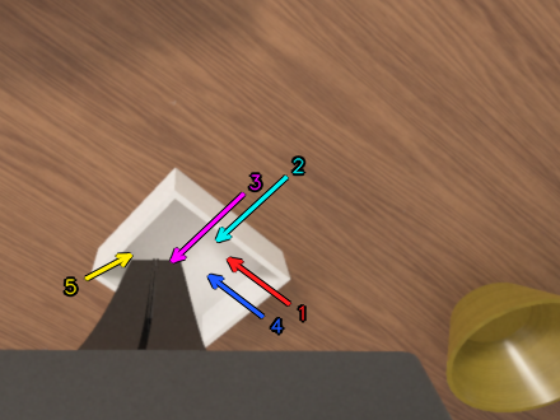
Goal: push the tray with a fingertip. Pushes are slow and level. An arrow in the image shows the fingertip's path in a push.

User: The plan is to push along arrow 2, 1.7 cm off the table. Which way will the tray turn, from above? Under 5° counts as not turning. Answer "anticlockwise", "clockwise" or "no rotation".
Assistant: no rotation
